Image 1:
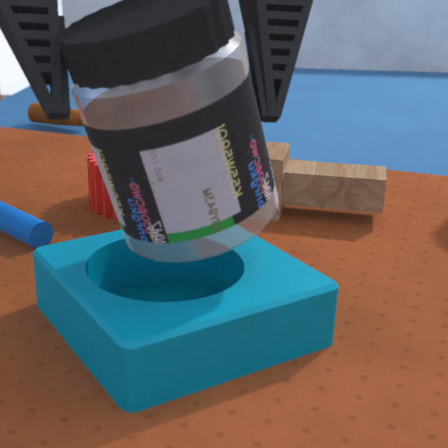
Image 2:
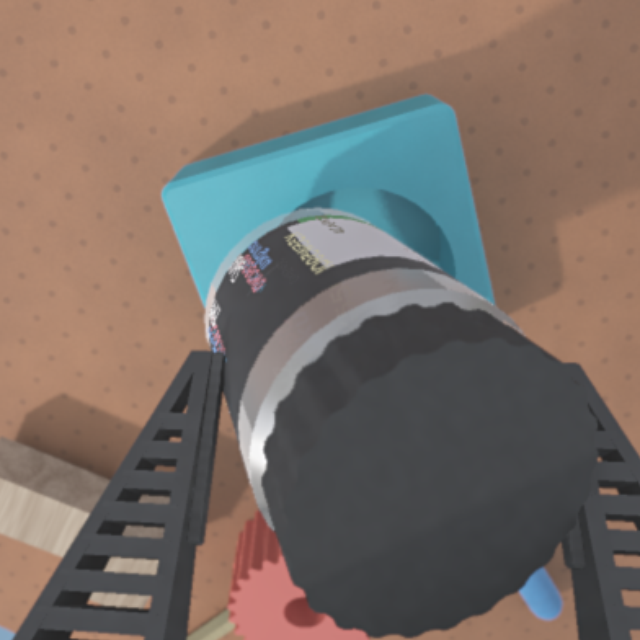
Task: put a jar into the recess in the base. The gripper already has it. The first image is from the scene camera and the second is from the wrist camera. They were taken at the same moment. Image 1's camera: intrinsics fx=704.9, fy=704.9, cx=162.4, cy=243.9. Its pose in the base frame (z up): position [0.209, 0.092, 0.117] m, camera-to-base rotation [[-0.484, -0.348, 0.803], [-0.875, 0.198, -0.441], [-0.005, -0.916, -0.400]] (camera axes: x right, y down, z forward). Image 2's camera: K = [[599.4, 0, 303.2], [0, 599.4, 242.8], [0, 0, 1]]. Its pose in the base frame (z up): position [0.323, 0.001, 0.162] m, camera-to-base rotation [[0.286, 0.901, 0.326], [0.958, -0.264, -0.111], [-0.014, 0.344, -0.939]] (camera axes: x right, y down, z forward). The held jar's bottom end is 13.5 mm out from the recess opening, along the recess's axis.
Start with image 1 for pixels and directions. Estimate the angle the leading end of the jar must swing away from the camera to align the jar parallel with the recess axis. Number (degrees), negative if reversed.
-7

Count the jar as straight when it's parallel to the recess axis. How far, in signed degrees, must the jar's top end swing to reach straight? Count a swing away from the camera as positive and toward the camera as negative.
+7°

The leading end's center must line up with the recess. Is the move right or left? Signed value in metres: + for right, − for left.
-0.0117

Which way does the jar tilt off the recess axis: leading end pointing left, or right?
Right

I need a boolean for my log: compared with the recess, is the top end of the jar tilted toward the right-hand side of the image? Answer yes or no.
no

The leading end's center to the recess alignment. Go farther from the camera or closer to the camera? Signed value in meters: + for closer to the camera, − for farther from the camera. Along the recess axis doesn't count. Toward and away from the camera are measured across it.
+0.0036

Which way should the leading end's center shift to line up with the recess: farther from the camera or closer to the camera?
Closer
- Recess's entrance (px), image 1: (164, 264)
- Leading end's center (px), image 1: (202, 221)
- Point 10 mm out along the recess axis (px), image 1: (164, 235)
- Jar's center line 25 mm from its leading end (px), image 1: (180, 149)
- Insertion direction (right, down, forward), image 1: [0.01, 0.92, 0.40]
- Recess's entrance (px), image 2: (356, 282)
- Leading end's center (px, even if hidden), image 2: (308, 308)
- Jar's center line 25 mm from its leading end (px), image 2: (345, 356)
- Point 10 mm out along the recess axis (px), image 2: (359, 299)
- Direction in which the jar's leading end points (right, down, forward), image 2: [-0.28, -0.28, 0.92]
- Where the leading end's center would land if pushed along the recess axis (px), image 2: (309, 284)
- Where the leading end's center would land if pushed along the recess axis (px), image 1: (201, 259)

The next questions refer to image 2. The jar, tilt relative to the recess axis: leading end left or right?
Left
